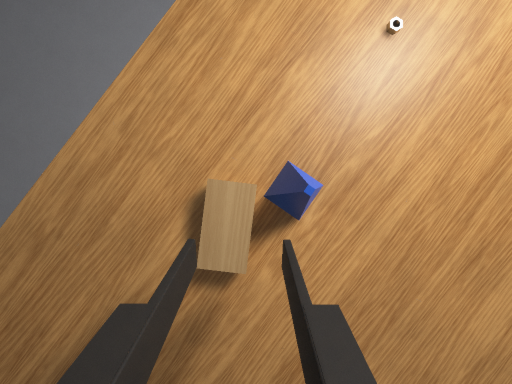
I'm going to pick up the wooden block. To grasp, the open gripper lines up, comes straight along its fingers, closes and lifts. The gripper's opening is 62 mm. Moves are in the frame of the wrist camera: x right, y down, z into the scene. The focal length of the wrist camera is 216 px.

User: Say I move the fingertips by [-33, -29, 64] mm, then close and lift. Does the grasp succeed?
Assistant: No
